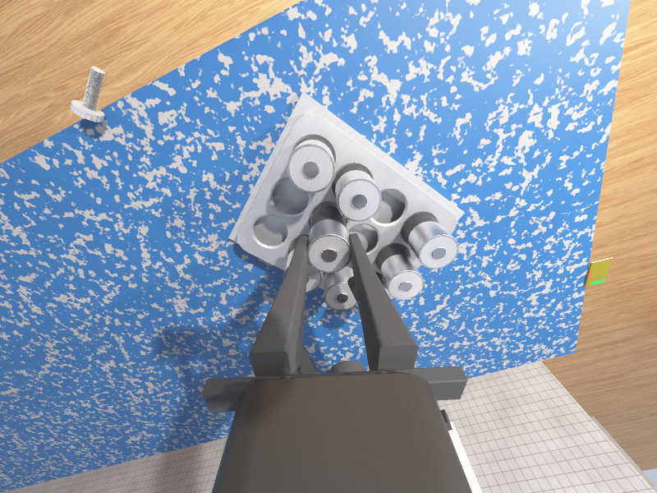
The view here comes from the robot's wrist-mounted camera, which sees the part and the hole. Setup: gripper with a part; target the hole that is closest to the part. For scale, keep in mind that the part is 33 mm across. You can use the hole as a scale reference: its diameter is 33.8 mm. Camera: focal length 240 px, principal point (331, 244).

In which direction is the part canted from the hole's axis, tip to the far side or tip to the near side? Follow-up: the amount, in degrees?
0°

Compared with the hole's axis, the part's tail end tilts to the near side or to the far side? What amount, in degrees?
0°

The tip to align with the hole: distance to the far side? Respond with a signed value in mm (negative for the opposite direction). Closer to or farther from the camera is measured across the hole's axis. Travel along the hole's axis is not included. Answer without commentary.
0

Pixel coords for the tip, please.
(327, 221)

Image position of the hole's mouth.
(327, 220)

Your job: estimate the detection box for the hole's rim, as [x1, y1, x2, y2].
[310, 203, 345, 235]

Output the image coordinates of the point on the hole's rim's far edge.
(328, 235)

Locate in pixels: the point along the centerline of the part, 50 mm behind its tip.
(329, 247)

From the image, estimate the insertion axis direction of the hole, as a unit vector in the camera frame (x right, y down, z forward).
[-0.03, -0.48, 0.88]

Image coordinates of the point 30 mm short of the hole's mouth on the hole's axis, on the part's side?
(328, 234)

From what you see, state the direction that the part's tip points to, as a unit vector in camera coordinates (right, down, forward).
[-0.03, -0.48, 0.88]

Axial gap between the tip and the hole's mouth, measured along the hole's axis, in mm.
3 mm

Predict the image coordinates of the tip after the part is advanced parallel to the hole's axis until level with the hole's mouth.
(327, 220)

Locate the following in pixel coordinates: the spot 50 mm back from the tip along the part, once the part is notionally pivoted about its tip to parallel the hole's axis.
(328, 247)

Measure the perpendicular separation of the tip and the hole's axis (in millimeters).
0 mm

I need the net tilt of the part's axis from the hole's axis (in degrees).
0°
